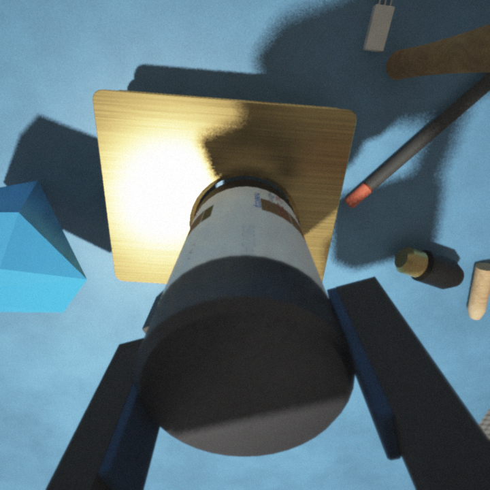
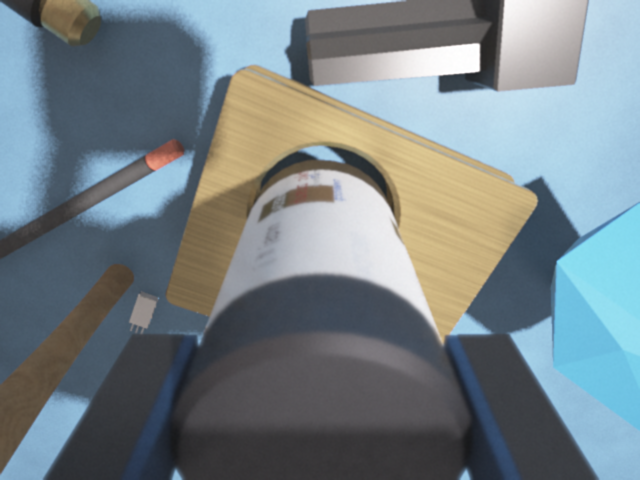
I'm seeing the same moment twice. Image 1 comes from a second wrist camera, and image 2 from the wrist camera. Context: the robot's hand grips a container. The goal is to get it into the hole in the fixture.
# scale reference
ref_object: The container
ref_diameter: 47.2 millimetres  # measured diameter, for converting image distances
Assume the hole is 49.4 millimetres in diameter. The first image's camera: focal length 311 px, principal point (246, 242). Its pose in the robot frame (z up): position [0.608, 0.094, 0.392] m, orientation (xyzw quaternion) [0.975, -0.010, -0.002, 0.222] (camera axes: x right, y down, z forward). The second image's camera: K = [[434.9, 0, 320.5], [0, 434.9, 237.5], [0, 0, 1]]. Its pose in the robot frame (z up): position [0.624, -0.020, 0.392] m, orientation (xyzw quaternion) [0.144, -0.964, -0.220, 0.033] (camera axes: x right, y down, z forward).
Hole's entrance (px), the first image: (244, 227)
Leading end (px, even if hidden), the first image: (245, 228)
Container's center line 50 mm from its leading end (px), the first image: (245, 288)
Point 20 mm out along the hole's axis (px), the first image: (244, 245)
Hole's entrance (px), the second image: (323, 218)
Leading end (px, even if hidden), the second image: (321, 226)
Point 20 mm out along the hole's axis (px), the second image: (324, 244)
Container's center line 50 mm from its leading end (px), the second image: (321, 313)
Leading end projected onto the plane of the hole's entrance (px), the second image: (321, 221)
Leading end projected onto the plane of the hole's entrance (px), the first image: (245, 224)
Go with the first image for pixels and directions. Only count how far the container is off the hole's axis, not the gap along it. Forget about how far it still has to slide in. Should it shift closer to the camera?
No
